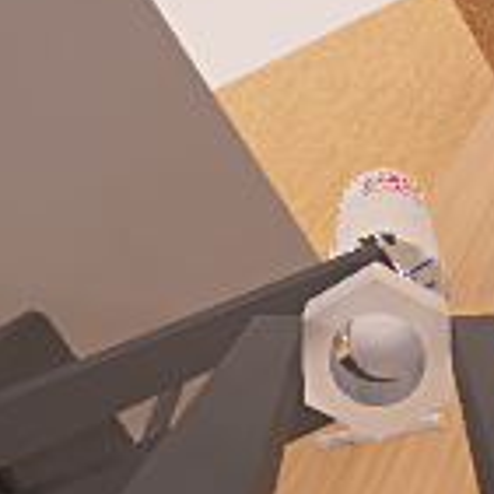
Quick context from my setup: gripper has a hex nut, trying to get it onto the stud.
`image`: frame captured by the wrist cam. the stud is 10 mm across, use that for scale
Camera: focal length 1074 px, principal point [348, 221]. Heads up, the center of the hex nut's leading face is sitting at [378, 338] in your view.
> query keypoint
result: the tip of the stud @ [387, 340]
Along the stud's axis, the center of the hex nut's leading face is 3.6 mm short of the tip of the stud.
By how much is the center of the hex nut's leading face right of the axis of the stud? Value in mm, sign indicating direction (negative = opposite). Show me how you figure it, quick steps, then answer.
Leading end at [378, 338], stud at [387, 340]
Gap along the axis ≈ 3.6 mm
Pushed straight on, it lands at [378, 330]
Its miss has a component of 9.5 px left
Scale that way ≈ 8.35 px/mm
Offset = 9.5 / 8.35 = 1.1 mm
So: -1.1
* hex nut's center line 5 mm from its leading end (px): [377, 351]
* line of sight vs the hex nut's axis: 16°
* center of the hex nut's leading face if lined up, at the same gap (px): [388, 349]
